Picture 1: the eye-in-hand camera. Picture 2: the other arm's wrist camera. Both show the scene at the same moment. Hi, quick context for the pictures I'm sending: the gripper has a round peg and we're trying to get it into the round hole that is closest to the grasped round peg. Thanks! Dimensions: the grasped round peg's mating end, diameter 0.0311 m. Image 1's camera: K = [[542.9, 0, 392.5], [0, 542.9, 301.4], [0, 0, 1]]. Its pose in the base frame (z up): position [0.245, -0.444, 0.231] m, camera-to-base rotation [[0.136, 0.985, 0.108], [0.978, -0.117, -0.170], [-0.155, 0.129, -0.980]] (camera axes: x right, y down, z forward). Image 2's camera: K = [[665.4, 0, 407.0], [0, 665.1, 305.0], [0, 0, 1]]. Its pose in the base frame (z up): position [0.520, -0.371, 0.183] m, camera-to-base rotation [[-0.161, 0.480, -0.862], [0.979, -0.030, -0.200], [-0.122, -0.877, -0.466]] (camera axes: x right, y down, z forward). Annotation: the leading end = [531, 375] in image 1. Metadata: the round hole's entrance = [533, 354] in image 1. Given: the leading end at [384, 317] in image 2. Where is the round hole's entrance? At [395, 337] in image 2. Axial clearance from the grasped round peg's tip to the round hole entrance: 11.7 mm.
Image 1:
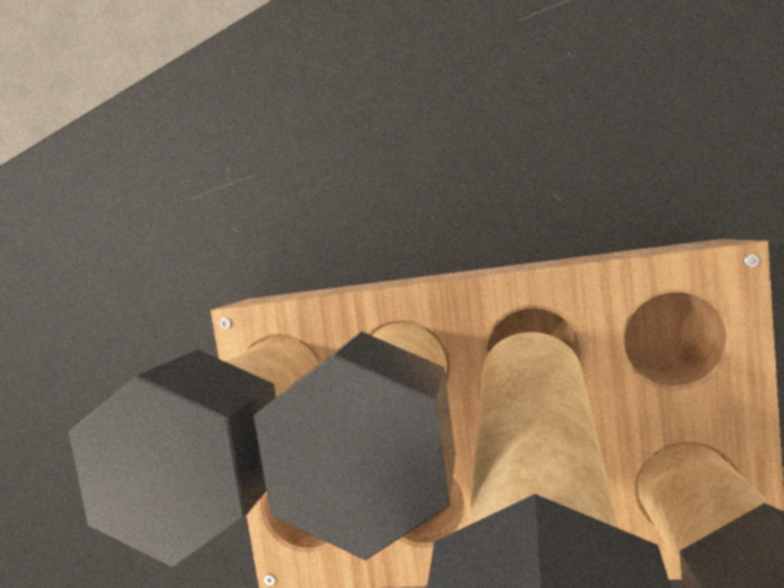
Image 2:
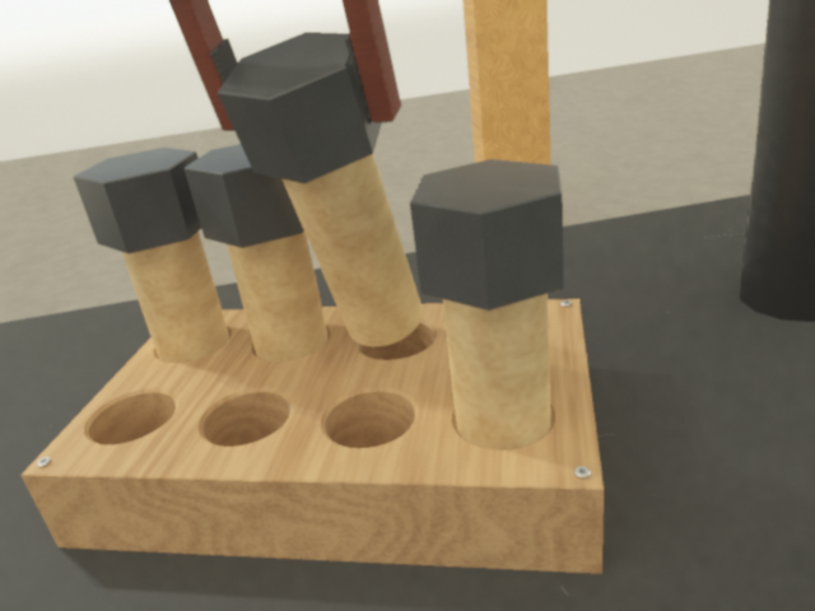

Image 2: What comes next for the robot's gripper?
Tilt the round peg's tail end 8° right and 13° to the far side, pivoting on its leading end. Move the round peg 3 mm right and 3 mm to the far side. Then push it straight in.
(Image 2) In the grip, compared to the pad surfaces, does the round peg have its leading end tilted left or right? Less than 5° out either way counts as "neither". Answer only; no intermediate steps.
neither
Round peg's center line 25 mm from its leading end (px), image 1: [534, 420]
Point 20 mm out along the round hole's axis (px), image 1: [539, 368]
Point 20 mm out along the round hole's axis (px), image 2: [389, 294]
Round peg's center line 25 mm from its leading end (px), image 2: [367, 271]
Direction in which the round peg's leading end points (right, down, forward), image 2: [0.24, 0.72, 0.66]
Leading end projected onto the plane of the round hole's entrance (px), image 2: [388, 342]
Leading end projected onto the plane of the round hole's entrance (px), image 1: [527, 366]
